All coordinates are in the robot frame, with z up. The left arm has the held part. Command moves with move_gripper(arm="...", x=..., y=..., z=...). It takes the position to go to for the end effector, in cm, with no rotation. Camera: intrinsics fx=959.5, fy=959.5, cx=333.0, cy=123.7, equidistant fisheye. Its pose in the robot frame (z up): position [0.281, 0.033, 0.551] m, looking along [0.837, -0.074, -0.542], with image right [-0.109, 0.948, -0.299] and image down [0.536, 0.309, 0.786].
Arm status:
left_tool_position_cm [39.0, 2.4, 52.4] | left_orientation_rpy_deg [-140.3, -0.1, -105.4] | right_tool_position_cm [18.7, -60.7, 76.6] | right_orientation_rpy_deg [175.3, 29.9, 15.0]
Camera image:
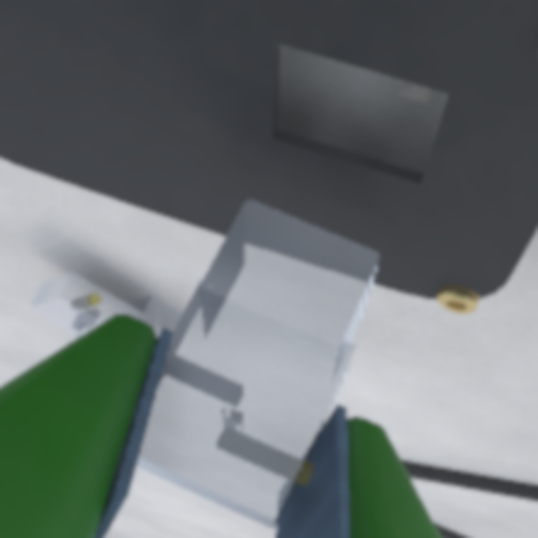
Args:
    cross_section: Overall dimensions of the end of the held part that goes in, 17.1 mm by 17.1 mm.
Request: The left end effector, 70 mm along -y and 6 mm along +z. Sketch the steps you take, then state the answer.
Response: Now at [39.0, 2.4, 52.4]
Move by [0.0, -7.0, 0.6]
x: 39.0 + 0.0 = 39.0
y: 2.4 - 7.0 = -4.6
z: 52.4 + 0.6 = 53.0
Answer: move_gripper(arm="left", x=39.0, y=-4.6, z=53.0)
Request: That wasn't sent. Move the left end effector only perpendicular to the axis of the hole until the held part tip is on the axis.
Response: move_gripper(arm="left", x=37.5, y=2.4, z=52.4)
